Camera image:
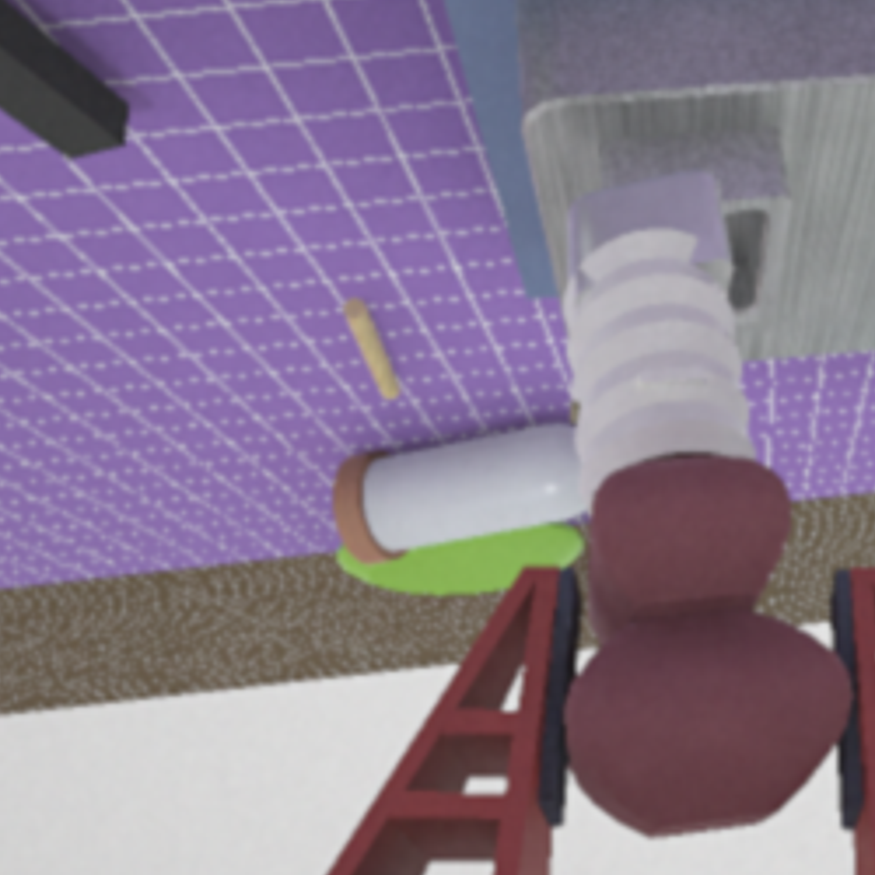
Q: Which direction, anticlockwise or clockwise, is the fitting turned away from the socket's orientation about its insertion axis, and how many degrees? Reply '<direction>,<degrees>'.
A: clockwise,5.2
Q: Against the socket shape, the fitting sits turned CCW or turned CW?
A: CW
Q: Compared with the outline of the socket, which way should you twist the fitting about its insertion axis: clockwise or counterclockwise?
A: Twist it counterclockwise.
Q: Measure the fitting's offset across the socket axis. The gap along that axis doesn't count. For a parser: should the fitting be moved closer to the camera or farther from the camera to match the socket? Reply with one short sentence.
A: It should be moved farther from the camera.
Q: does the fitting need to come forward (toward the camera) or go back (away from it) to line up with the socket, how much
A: back, 15.7 mm
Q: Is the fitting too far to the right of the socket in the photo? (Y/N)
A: N
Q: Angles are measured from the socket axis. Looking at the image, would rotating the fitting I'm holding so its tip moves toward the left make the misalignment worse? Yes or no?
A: Yes
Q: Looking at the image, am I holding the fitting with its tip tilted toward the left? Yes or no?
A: Yes
